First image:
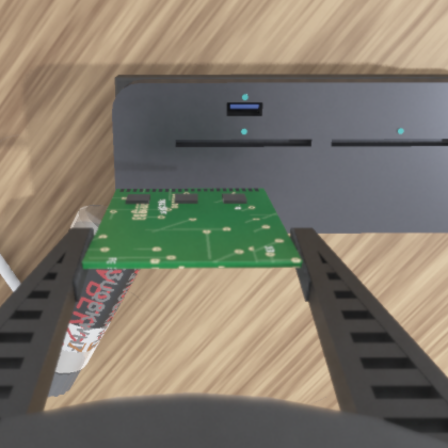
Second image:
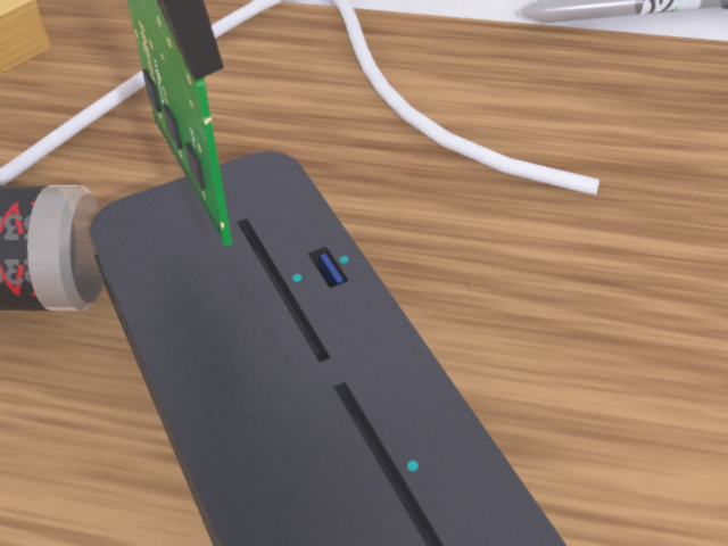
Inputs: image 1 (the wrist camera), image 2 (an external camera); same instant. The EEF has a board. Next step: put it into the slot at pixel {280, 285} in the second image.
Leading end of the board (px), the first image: (190, 190)
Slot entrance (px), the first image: (243, 143)
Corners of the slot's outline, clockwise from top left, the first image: (175, 139), (311, 139), (311, 146), (175, 147)
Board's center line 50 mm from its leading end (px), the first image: (191, 248)
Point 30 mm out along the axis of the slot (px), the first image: (254, 163)
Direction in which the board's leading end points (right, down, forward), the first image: [-0.01, -0.28, 0.96]
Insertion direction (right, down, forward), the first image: [-0.01, -0.31, 0.95]
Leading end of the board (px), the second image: (190, 178)
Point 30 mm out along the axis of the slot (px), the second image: (265, 186)
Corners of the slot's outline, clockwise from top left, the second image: (236, 221), (246, 218), (330, 357), (319, 362)
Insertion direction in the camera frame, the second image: [0.04, 0.67, 0.74]
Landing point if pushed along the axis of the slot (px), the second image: (206, 248)
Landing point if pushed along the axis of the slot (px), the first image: (189, 173)
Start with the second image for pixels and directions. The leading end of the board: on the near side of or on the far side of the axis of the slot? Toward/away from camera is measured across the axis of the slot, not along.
Far side
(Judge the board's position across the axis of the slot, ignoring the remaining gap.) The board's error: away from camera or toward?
Away from the camera.
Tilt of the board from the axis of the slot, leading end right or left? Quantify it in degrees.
Left, 1°
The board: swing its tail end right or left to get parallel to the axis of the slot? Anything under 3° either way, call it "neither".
neither
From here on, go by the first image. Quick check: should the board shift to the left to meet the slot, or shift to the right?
It should shift to the right.
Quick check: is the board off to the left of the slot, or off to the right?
It's off to the left.
